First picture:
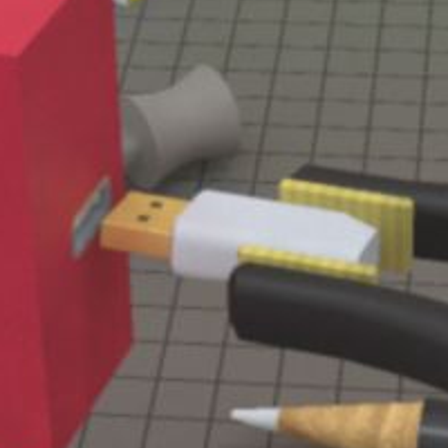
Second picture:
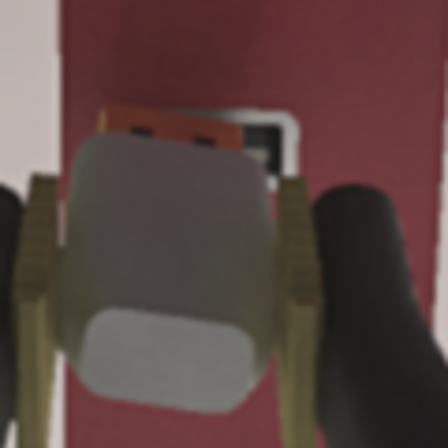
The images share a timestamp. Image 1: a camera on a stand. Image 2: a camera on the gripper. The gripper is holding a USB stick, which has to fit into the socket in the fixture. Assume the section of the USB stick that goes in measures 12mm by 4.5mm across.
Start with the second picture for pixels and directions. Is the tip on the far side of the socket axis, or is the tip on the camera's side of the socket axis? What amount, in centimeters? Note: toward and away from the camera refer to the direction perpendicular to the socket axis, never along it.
0.24 cm to the camera's side
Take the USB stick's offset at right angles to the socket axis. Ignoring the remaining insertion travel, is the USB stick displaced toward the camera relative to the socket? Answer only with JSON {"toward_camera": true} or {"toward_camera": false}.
{"toward_camera": true}
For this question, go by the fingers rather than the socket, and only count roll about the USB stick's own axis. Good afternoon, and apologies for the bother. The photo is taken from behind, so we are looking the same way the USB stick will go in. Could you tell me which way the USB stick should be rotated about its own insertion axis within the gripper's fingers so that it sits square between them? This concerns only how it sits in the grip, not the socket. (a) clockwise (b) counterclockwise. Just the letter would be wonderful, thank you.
b
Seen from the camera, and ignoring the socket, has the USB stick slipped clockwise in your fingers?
Yes
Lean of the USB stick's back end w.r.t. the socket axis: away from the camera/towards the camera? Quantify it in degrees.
1° away
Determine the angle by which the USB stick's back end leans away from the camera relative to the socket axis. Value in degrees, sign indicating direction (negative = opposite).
1
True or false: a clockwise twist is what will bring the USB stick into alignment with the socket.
False
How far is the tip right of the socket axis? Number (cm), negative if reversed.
-0.37
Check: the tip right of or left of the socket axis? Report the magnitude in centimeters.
0.37 cm left
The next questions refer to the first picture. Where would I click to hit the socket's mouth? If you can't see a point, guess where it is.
[91, 216]
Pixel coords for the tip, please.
[115, 218]
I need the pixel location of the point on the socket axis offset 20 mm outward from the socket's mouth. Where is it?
[213, 239]
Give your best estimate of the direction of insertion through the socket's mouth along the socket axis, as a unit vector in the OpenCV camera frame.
[-0.94, -0.18, 0.30]
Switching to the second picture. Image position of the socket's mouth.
[211, 150]
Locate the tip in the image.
[168, 135]
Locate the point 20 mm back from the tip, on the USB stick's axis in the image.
[167, 234]
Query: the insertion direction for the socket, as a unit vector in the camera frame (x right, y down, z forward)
[0.03, -0.39, 0.92]
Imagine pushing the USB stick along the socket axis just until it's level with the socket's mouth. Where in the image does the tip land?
[168, 125]
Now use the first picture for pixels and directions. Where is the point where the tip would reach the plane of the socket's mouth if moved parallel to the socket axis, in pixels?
[101, 216]
